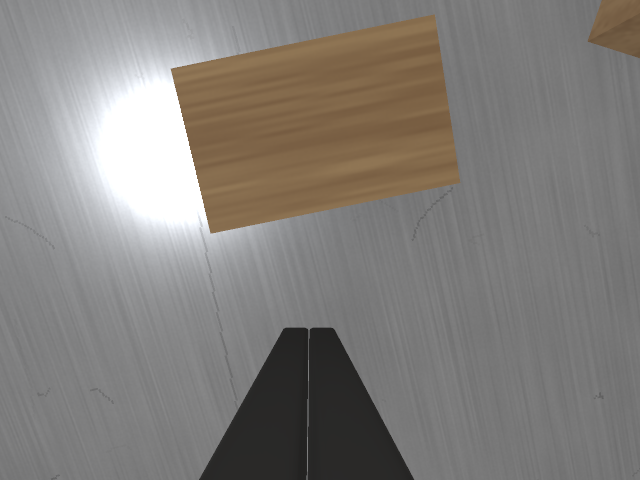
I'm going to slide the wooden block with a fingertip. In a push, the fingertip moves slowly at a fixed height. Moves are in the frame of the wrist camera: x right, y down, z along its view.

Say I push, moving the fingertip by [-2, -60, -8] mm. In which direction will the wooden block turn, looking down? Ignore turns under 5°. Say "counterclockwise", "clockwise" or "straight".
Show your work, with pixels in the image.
The push goes from [308, 345] to [300, 113].
In the image, it goes mostly up.
The center of mass is at [318, 135].
The push's line passes left of the center of mass.
Pushing up, left of the center of mass, turns it clockwise.
Answer: clockwise
